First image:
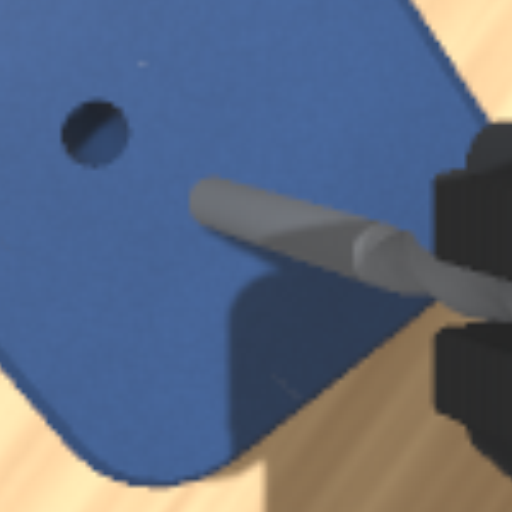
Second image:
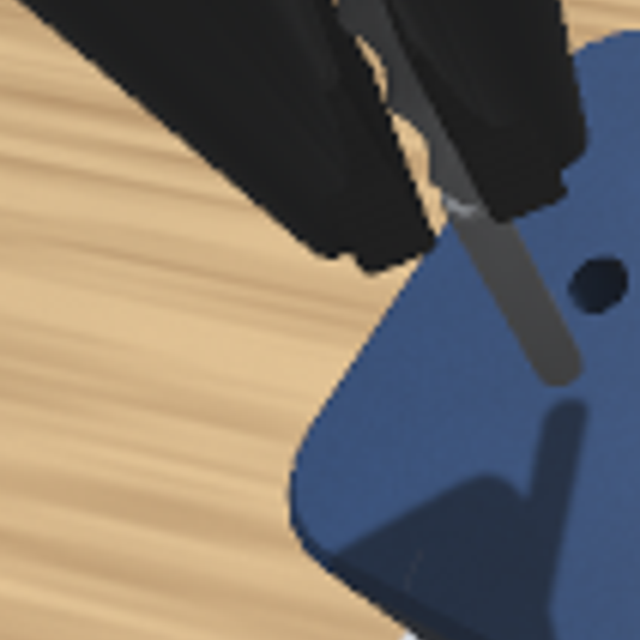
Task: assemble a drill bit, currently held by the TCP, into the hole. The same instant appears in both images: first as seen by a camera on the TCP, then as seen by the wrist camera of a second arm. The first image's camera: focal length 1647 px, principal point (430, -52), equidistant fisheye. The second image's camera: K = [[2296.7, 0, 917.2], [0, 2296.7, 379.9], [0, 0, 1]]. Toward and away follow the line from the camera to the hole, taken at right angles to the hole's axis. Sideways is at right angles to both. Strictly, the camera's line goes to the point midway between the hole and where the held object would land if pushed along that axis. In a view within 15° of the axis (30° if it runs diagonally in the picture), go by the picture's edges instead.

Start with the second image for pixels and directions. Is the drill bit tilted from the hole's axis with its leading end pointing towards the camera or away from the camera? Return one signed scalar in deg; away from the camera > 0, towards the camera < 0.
8

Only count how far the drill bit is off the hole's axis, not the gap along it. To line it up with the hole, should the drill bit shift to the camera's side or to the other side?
the other side

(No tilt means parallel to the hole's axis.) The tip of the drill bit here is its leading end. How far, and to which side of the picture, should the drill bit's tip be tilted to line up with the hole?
7° to the right

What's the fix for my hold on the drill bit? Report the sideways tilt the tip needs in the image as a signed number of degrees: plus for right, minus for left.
7°
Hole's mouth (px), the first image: (95, 134)
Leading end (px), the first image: (210, 201)
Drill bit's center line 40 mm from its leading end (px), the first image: (472, 282)
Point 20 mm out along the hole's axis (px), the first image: (153, 204)
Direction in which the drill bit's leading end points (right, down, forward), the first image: [-0.48, 0.02, 0.88]
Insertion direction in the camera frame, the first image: [-0.38, -0.13, 0.91]
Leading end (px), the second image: (560, 367)
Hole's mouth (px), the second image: (598, 284)
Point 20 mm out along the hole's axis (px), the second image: (498, 163)
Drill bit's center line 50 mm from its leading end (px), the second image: (377, 28)
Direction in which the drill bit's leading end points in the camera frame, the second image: [0.08, 0.40, 0.91]
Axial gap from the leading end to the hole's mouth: 4.1 mm
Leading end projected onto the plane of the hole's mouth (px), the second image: (580, 388)
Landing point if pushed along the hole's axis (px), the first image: (197, 187)
